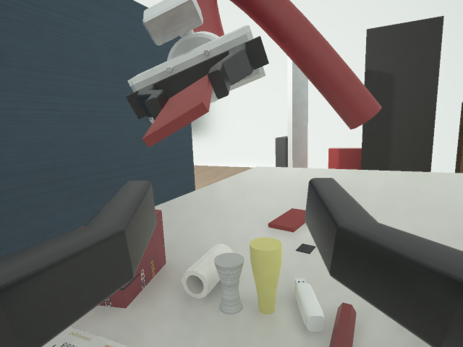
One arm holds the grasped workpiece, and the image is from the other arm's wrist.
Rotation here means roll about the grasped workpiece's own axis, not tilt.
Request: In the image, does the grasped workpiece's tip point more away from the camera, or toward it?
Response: toward
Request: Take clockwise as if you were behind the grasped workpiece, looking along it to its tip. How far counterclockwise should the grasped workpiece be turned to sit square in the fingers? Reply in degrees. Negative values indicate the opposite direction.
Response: 8
